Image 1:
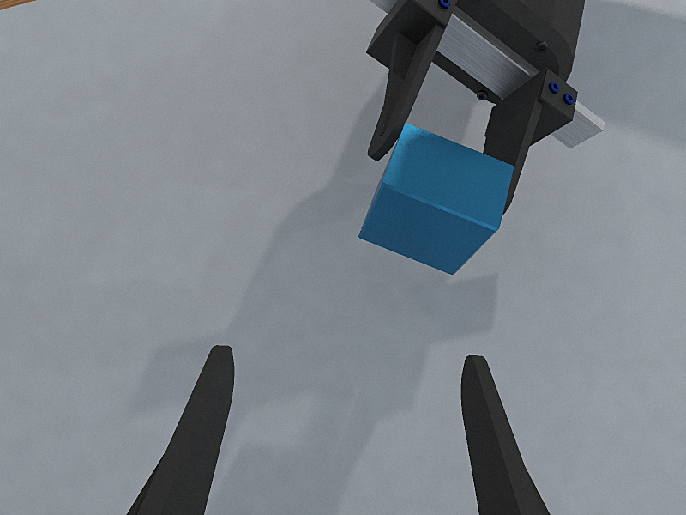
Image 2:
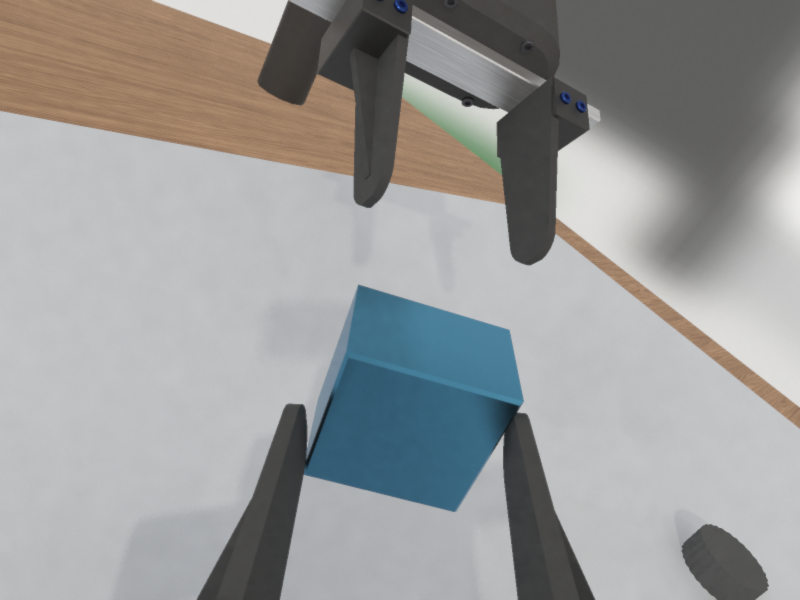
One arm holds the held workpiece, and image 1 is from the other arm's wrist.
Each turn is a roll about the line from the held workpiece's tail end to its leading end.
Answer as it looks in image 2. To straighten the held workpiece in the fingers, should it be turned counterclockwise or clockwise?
counterclockwise
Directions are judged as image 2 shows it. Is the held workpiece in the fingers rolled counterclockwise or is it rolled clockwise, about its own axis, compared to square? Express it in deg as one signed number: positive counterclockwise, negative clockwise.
-17
